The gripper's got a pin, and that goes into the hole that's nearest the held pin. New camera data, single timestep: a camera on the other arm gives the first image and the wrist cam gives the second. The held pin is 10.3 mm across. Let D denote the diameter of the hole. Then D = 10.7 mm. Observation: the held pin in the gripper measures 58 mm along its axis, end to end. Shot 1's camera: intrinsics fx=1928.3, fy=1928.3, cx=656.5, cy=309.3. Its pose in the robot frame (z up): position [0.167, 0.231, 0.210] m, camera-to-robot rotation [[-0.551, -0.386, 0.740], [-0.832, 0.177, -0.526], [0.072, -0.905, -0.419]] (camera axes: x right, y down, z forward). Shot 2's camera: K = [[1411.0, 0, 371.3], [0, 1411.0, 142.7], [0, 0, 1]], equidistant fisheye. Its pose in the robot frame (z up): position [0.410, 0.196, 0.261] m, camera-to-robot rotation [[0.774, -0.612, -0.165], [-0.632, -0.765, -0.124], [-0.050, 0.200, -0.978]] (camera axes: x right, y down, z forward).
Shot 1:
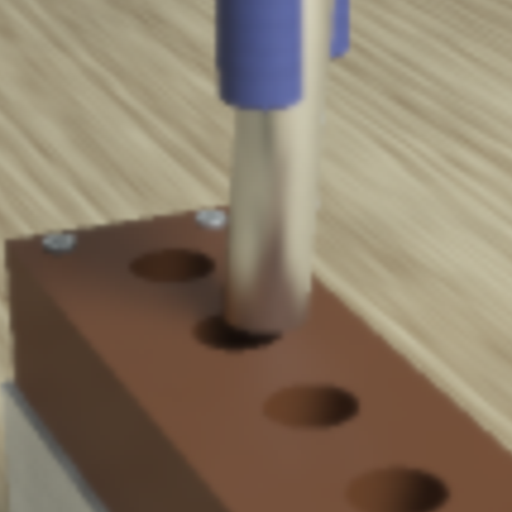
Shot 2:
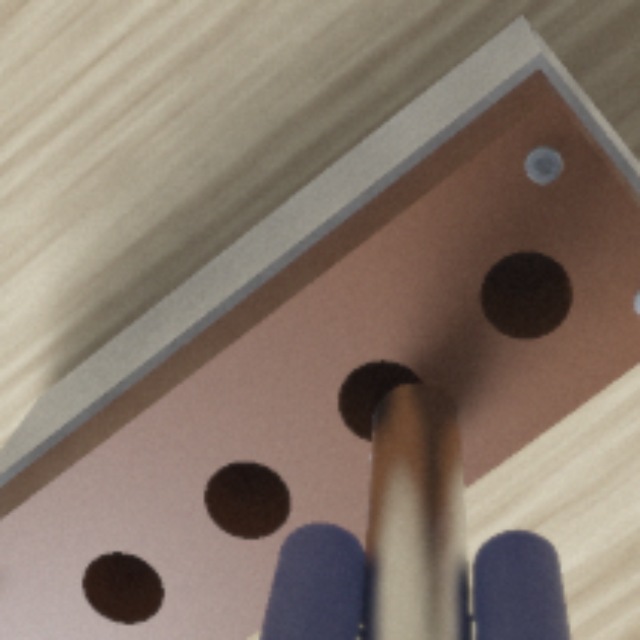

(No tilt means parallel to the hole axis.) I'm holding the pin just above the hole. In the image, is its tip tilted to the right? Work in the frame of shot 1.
No
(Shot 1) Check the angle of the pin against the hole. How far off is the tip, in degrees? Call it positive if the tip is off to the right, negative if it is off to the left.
-5°
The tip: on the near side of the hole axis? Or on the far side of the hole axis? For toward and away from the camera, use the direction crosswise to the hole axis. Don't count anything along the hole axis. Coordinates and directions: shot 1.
Far side
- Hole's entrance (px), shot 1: (237, 331)
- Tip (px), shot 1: (264, 315)
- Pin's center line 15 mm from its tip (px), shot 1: (273, 201)
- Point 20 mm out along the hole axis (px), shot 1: (234, 175)
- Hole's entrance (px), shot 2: (383, 402)
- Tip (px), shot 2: (416, 422)
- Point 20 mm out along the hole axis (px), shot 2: (374, 473)
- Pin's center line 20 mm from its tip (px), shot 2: (416, 508)
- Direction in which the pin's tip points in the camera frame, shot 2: [0.03, -0.28, 0.96]
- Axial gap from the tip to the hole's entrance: 0.6 mm
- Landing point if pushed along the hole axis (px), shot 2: (416, 420)
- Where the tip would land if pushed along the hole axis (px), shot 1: (264, 319)
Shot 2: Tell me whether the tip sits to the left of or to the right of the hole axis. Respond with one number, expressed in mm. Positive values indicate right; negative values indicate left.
4.1
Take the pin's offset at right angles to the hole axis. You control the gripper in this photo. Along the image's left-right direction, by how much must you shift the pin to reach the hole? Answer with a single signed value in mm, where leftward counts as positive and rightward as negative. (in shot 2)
+4.1 mm
